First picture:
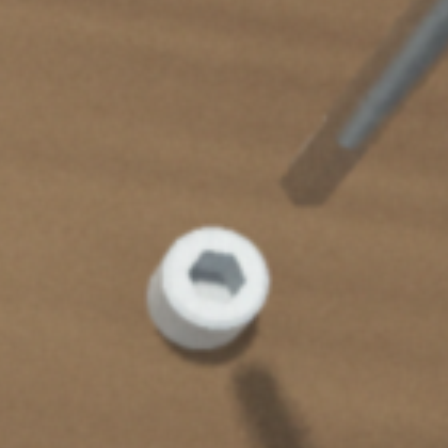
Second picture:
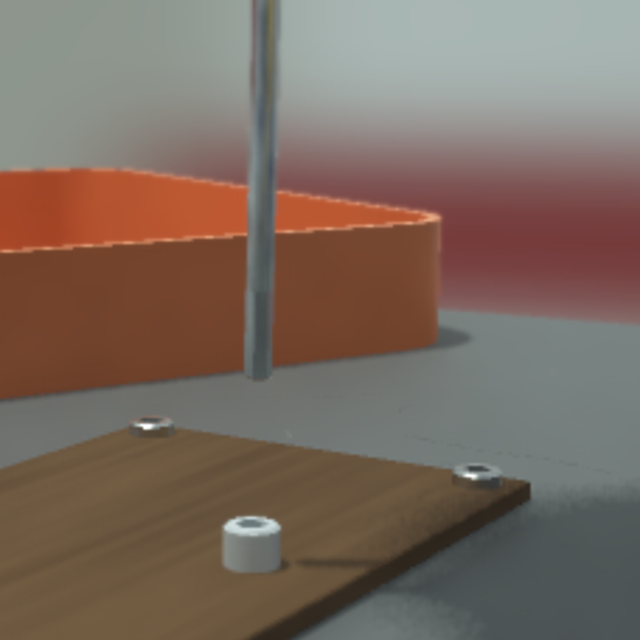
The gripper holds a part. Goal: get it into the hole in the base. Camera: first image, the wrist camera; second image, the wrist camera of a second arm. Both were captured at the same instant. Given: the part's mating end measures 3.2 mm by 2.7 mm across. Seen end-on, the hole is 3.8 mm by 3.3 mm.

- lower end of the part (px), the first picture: (305, 184)
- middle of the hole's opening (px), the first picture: (216, 276)
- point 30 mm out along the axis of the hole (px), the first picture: (352, 96)
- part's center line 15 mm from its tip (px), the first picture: (382, 87)
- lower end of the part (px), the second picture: (257, 377)
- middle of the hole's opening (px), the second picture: (252, 523)
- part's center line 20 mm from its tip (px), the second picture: (261, 200)
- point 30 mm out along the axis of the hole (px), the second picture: (255, 261)
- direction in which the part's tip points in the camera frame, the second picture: [-0.02, 0.98, 0.18]
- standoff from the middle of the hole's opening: 16.7 mm
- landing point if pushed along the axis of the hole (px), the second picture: (255, 521)
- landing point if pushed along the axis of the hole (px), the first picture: (233, 277)
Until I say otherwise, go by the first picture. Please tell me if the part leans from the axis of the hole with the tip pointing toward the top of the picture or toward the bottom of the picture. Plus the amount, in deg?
0.5° up
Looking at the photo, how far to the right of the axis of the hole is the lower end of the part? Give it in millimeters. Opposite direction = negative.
1.0
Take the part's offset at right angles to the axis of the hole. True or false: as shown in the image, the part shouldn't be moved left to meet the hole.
False
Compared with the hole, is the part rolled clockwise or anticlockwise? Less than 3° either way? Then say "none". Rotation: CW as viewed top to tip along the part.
anticlockwise
